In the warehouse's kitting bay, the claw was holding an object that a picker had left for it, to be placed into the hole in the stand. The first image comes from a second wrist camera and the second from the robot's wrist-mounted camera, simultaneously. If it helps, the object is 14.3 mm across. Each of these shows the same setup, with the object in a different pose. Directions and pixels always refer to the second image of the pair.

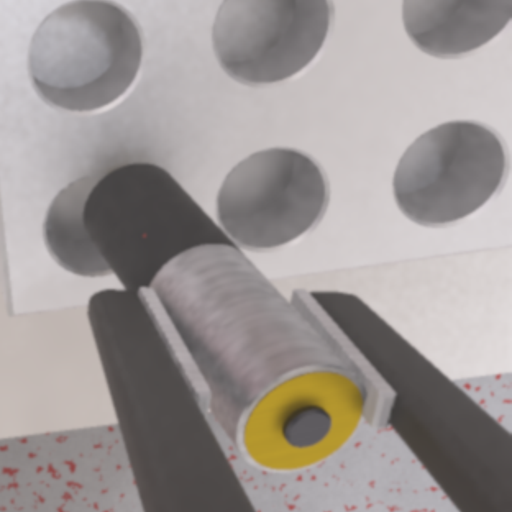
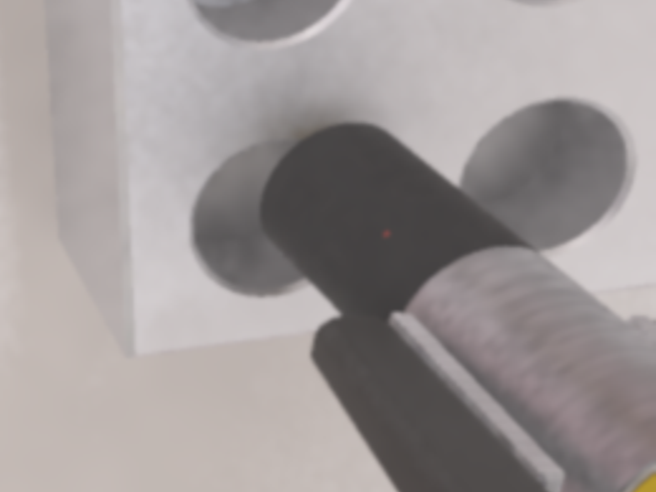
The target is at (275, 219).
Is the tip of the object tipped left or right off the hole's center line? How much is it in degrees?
left, 9 degrees
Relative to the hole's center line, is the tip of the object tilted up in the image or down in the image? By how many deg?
up, 6 degrees
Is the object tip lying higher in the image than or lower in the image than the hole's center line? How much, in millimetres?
higher, 4.0 mm
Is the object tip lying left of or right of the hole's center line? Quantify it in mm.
right, 3.6 mm
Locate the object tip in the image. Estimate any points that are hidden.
(331, 190)
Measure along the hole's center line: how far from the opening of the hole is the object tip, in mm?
2.8 mm

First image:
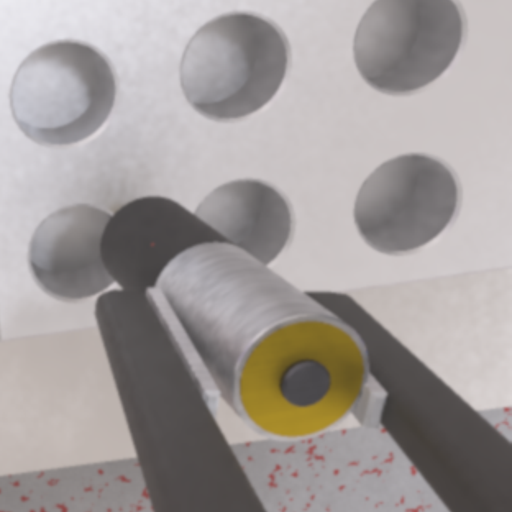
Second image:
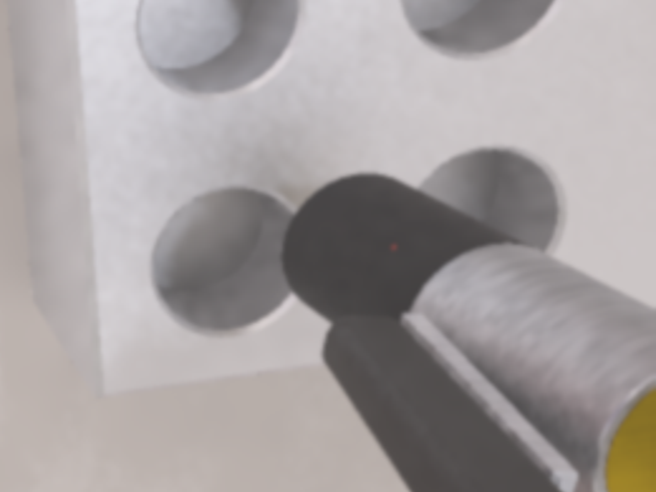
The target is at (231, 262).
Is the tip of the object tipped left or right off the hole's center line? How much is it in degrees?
left, 4 degrees
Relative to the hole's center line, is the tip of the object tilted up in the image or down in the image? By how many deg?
down, 1 degree
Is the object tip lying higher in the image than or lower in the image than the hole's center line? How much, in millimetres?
higher, 5.1 mm
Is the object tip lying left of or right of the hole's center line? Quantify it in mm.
right, 7.6 mm
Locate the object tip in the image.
(354, 245)
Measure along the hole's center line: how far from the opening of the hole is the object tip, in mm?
10.6 mm

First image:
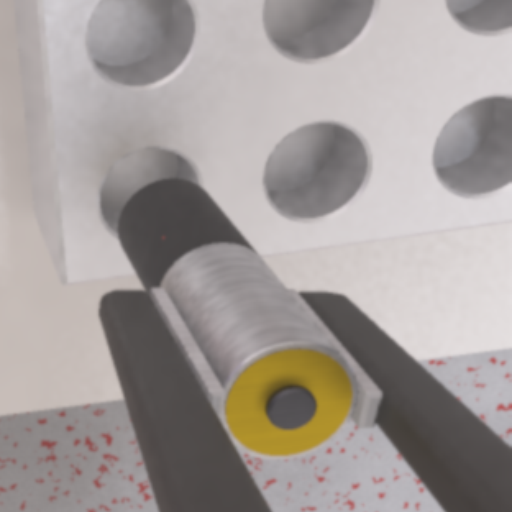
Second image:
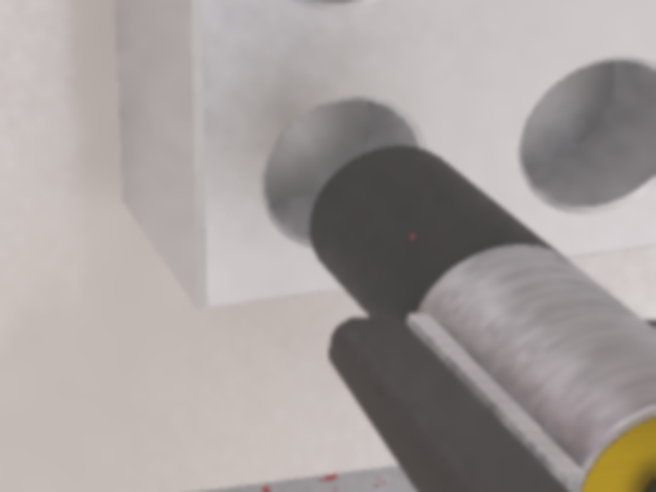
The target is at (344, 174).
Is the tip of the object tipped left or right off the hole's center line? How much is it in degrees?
0 degrees
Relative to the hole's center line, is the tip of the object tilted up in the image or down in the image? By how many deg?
0 degrees
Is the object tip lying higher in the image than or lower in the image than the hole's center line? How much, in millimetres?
0.0 mm
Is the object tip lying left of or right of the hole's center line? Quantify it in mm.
left, 0.3 mm
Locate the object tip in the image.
(384, 215)
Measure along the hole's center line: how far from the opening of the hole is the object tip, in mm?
11.0 mm

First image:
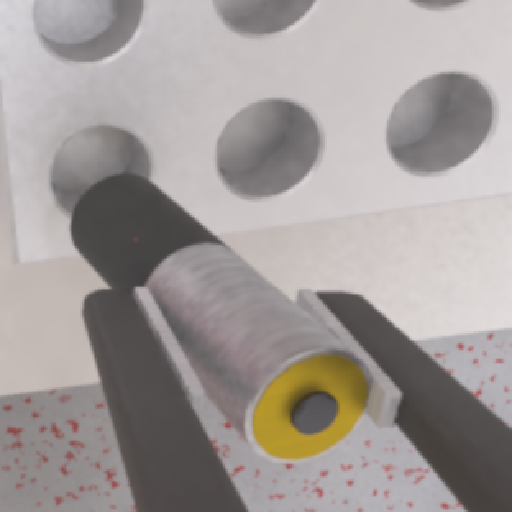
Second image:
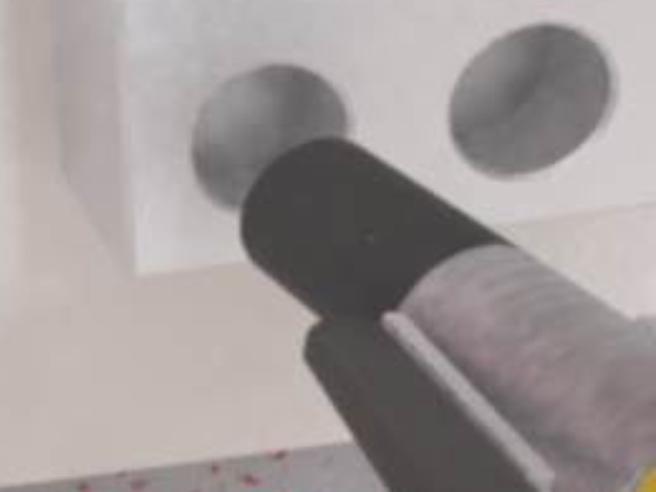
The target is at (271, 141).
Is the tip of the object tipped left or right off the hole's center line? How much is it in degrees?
left, 12 degrees
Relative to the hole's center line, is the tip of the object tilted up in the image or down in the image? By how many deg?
up, 2 degrees
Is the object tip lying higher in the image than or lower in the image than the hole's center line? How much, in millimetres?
lower, 2.5 mm
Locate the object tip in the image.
(308, 207)
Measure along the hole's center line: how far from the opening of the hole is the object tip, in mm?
11.5 mm
